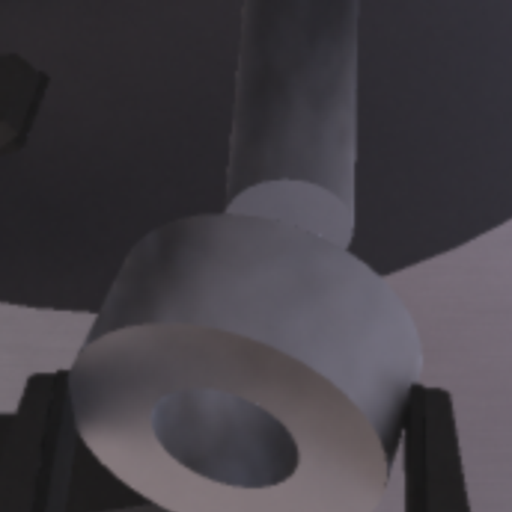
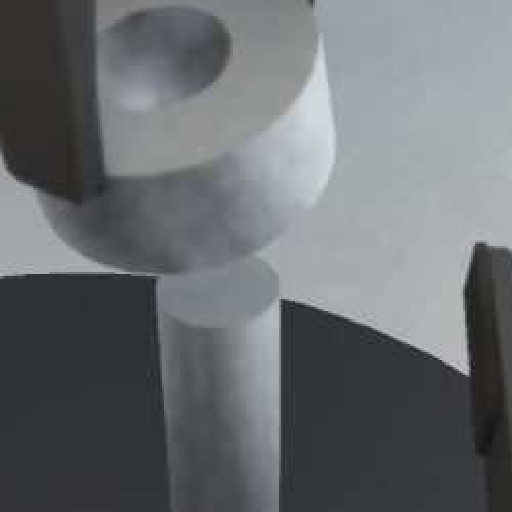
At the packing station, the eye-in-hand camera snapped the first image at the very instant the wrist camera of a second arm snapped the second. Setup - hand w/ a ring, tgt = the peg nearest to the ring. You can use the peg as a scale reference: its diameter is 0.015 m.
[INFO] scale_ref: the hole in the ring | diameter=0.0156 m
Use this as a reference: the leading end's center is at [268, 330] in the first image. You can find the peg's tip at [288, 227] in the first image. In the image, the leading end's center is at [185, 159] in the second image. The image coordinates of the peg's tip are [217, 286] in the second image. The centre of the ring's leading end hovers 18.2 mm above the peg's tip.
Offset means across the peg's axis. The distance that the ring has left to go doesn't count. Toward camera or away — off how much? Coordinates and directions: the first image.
3 mm toward the camera.

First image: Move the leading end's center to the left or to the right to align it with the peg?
Right

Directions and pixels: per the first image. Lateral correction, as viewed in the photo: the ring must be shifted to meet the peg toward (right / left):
Right

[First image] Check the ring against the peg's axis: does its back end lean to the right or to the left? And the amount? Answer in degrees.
14° left

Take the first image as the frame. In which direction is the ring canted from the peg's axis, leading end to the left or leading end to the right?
Right

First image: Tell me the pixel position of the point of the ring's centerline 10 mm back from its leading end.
[240, 400]

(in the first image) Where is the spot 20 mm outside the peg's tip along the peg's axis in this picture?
[280, 361]

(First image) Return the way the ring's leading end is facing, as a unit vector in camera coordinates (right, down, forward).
[0.27, -0.77, 0.57]

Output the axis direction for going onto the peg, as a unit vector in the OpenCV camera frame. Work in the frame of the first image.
[0.03, -0.82, 0.58]

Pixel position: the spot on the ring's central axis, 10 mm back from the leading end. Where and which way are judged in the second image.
[167, 93]

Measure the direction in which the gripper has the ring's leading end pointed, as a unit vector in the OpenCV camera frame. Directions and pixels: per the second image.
[0.15, 0.61, 0.78]

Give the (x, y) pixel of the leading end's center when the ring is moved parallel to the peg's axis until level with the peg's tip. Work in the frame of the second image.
[191, 284]

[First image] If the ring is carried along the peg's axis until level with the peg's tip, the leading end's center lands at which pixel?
[276, 209]

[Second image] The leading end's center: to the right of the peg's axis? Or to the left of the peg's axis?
Left

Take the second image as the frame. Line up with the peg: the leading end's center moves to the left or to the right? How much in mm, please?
3 mm right
